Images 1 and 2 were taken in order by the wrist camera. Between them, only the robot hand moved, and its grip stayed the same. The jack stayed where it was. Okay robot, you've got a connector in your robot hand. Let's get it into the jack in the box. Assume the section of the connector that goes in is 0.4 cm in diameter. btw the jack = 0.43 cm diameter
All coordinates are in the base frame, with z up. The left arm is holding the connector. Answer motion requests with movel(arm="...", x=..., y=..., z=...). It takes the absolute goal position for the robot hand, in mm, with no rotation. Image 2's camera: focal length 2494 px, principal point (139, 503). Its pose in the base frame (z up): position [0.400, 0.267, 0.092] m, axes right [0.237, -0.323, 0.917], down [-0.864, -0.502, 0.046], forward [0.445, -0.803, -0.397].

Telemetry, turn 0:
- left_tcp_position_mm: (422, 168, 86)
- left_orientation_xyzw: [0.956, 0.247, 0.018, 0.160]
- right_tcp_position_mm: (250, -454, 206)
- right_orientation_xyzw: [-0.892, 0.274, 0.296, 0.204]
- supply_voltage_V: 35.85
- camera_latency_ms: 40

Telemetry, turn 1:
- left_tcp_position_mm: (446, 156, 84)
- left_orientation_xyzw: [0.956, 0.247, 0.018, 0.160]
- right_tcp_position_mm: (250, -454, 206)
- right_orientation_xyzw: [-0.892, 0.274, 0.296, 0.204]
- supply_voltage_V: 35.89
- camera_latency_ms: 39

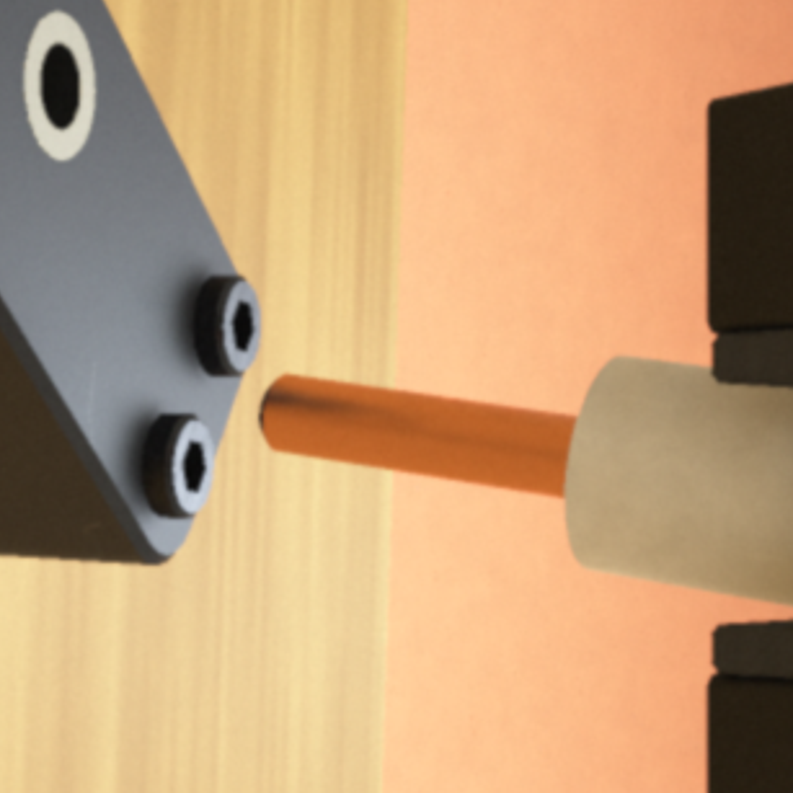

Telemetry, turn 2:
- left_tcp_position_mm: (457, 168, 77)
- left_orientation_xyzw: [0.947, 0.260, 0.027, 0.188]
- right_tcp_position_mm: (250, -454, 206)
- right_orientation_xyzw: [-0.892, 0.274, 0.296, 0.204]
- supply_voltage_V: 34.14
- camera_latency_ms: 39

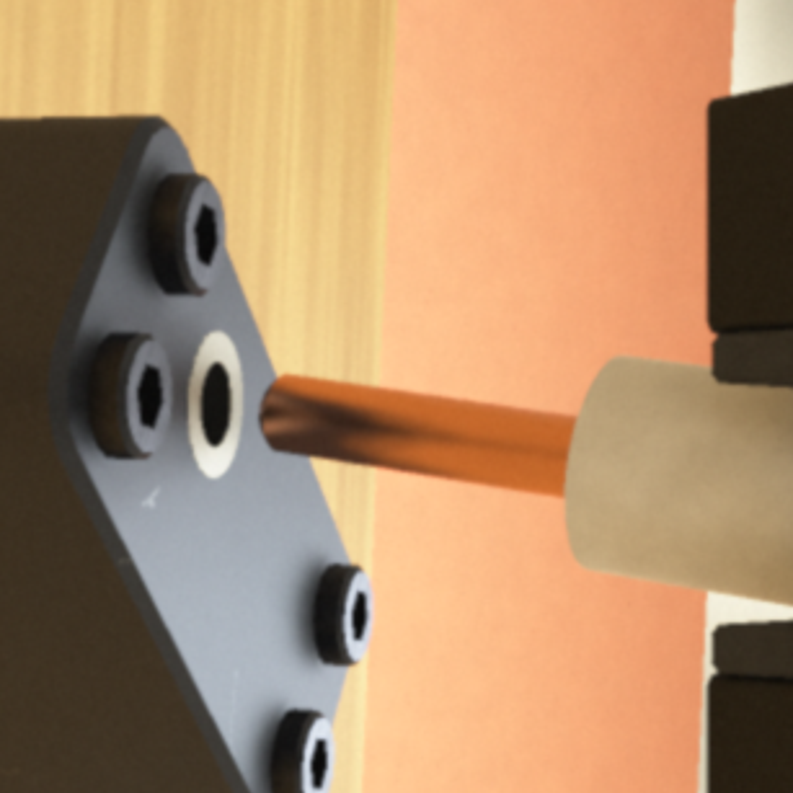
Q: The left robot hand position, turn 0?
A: (422, 168, 86)

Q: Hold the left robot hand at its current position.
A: movel(arm="left", x=457, y=168, z=77)
